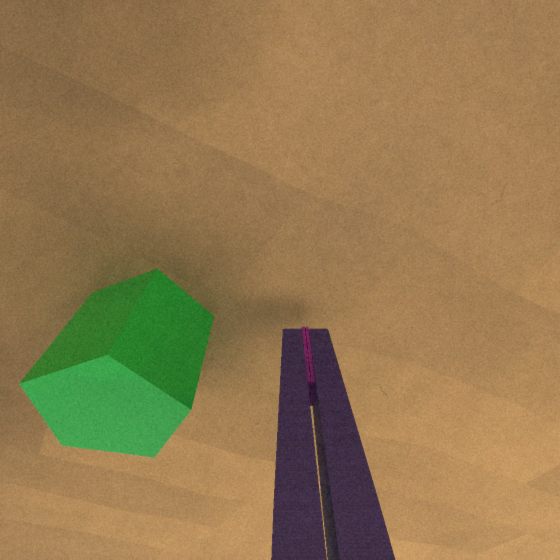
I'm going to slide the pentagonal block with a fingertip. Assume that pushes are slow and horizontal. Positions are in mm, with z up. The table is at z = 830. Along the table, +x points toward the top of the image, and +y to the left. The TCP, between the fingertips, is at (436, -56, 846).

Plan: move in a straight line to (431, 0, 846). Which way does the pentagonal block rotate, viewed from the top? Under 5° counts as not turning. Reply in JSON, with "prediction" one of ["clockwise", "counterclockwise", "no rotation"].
{"prediction": "no rotation"}

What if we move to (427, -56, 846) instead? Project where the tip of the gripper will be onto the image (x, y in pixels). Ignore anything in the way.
(303, 356)

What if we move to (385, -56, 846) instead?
(299, 426)

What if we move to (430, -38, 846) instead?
(254, 351)
